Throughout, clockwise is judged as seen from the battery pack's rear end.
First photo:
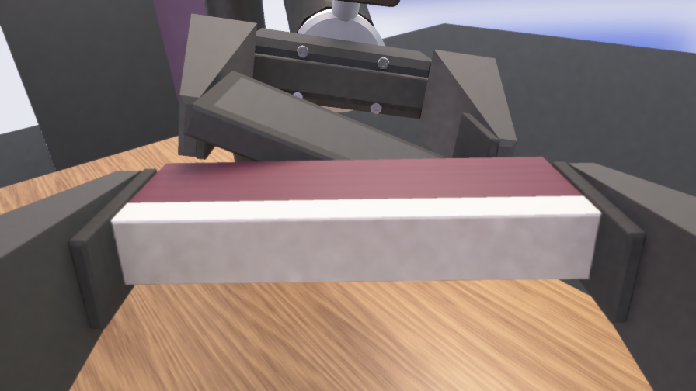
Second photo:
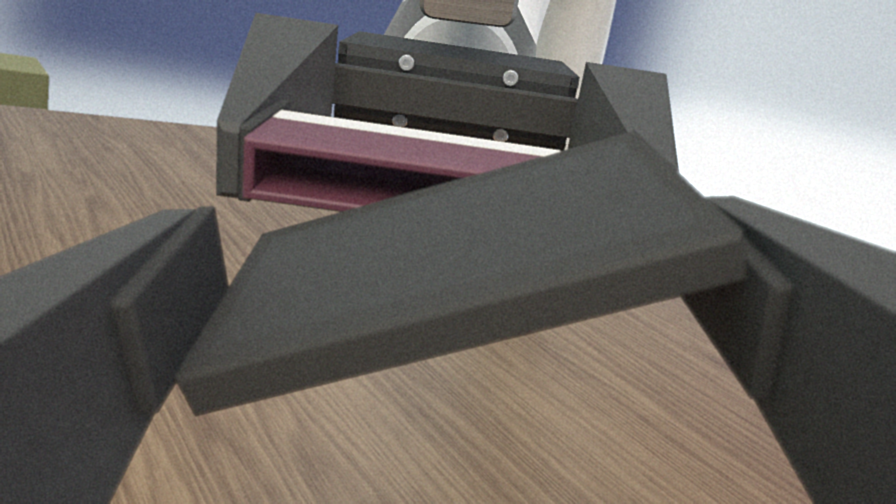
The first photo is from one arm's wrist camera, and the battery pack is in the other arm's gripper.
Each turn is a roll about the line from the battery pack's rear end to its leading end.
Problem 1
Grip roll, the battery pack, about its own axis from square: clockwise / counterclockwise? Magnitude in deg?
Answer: 15° counterclockwise
